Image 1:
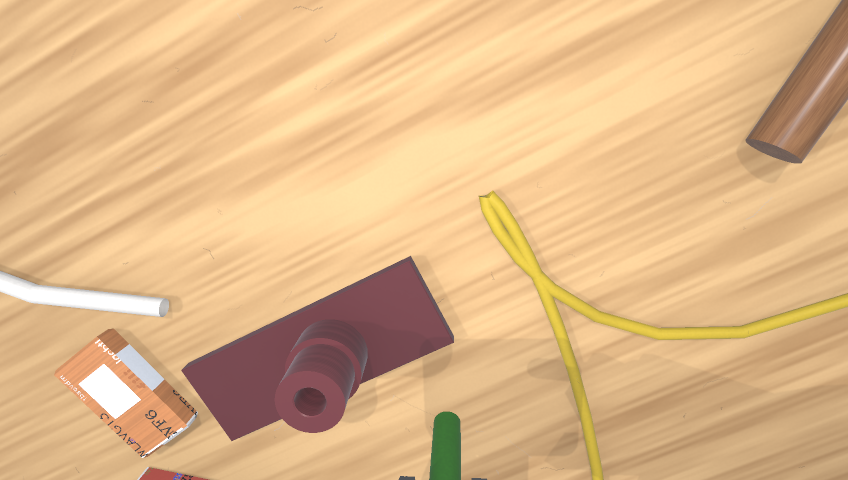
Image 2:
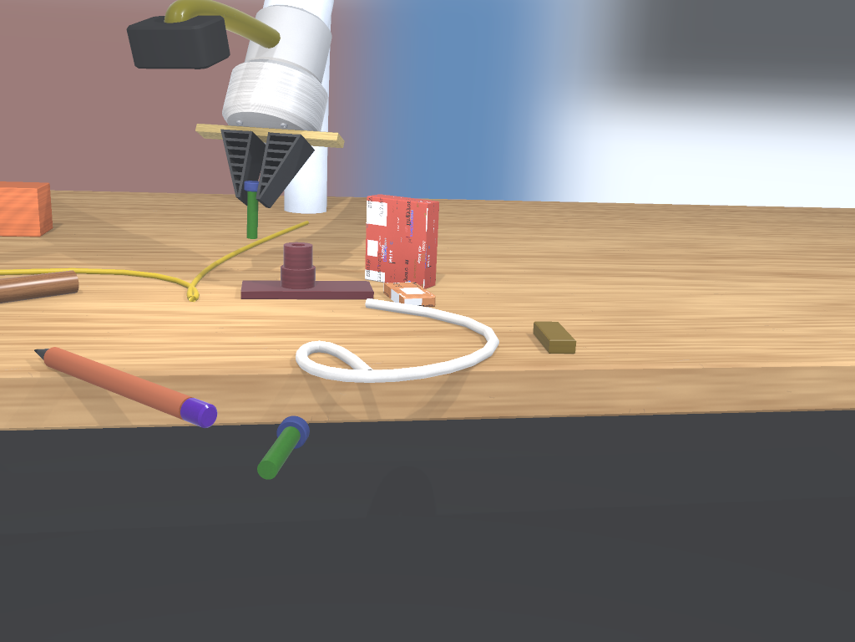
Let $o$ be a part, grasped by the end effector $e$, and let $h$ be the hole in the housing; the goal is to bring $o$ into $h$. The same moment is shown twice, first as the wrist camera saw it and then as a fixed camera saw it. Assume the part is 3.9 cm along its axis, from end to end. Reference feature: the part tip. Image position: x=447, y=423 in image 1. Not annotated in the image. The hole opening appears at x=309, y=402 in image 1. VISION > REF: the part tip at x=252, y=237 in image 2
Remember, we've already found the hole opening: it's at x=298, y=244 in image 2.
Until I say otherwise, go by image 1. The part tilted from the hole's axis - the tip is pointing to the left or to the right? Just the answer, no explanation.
right
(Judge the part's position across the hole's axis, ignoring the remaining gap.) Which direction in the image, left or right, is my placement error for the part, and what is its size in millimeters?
Right, 38.2 mm
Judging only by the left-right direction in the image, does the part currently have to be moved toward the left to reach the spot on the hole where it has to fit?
Yes
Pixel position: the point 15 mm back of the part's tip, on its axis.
x=445, y=462
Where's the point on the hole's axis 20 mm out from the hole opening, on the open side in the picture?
x=287, y=453
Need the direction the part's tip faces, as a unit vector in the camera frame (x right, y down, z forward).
[0.07, -0.26, 0.96]
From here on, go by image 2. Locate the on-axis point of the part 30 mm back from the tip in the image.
x=253, y=194
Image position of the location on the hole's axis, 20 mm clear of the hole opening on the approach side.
x=298, y=215
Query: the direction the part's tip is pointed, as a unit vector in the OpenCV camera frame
[-0.08, 0.96, 0.28]
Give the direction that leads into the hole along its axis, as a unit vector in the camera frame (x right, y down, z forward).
[-0.04, 0.96, 0.27]
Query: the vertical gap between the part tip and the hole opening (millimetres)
0.3 mm
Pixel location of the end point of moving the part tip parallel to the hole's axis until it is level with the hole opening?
x=252, y=238
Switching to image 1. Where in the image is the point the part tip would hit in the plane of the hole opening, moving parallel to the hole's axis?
x=447, y=422
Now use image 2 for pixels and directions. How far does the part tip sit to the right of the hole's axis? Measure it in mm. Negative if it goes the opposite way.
-31.2
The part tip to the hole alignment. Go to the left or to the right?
right
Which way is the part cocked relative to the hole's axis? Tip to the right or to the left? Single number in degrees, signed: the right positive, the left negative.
-2
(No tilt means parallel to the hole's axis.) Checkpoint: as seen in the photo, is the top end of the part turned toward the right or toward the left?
right
